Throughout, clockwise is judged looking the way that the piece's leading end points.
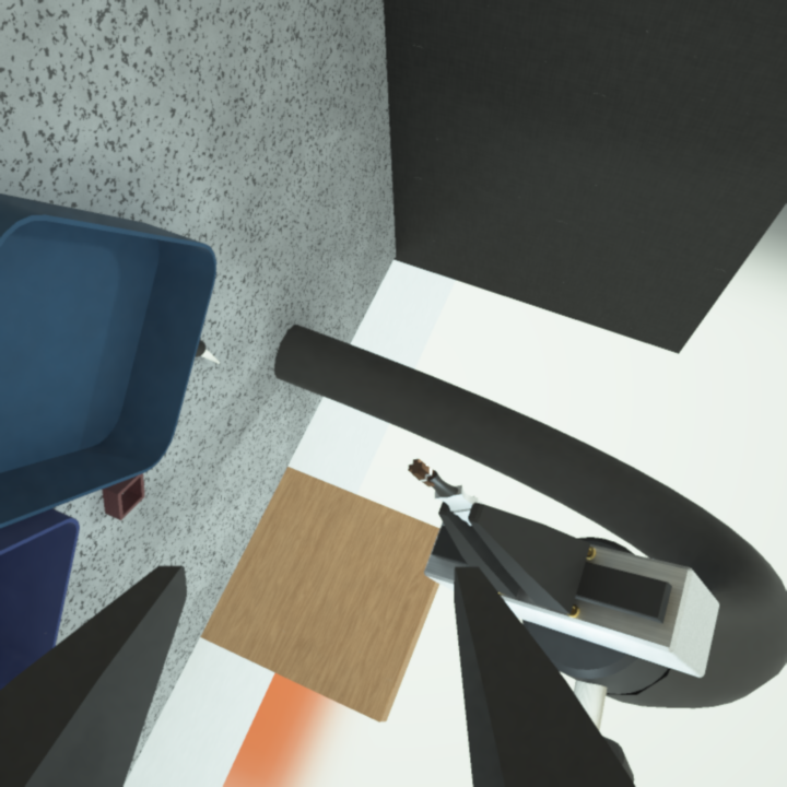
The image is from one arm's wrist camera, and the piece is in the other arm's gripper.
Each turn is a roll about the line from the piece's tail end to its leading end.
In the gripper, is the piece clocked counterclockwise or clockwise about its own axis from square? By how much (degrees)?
19° clockwise

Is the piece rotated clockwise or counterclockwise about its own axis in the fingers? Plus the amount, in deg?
19° clockwise
